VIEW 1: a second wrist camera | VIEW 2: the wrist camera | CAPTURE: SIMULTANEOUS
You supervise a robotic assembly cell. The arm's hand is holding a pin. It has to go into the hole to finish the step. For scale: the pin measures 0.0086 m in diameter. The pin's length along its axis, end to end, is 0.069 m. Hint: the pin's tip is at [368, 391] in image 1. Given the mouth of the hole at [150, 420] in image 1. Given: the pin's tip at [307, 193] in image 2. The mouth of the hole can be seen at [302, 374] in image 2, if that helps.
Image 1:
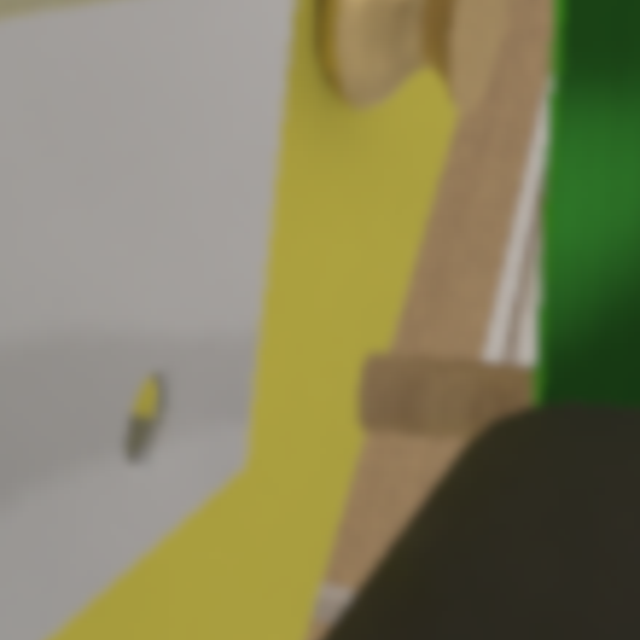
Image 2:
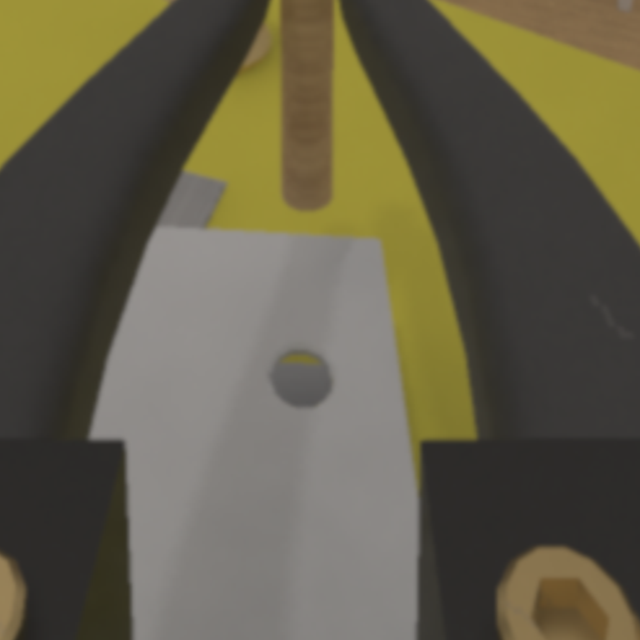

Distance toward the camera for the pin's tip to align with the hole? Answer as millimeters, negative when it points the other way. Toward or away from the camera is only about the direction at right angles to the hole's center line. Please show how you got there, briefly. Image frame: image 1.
Image 1: leading end at [368, 391], hole at [150, 420]
Image 2: leading end at [307, 193], hole at [302, 374]
Let g be the gap along the axis, d the offset away from image 1's camera, and s the offset downward in image 1
s ≈ -7.2 mm
In image 1 it looks 20.1 mm out along the axis: 0.93 g + 0.35 d + 0.01 s = 20.1
In image 2 it looks 23.6 mm out along the axis: 0.67 g + 0.72 d - 0.19 s = 23.6
Solving: g = 15.5 mm, d = 16.5 mm
Final answer: +16.5
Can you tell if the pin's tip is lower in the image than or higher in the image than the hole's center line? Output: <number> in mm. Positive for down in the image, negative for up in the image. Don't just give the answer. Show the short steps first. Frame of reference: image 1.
Leading end at [368, 391], hole at [150, 420]
Gap along the axis ≈ 15.1 mm
Pushed straight in, it lands at [228, 362]
Its miss has a component of 71.9 px up in the image
Scale that way ≈ 9.99 px/mm
Offset = 71.9 / 9.99 = 7.2 mm
Final answer: -7.2
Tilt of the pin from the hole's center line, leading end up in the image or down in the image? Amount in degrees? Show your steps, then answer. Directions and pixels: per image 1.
Leading end at [368, 391]
10 mm back along its center line: [463, 400]
If it were straight, that would be at [461, 410]
The difference has a component of 10.3 px up in the image
At about 9.46 px/mm, that's 10.3 / 9.46 = 1.1 mm
Its tail end leans asin(1.1 / 10) = 6° that way, so its leading end points down in the image
Final answer: 6° down
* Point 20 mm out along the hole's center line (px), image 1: [356, 462]
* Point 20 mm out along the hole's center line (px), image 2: [315, 256]
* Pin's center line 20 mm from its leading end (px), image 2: [307, 81]
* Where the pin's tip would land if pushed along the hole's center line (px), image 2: [298, 271]
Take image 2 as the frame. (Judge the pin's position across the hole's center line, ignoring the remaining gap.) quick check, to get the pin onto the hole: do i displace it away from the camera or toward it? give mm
toward the camera, 18.3 mm
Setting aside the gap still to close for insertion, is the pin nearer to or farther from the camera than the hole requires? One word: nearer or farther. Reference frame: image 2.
farther
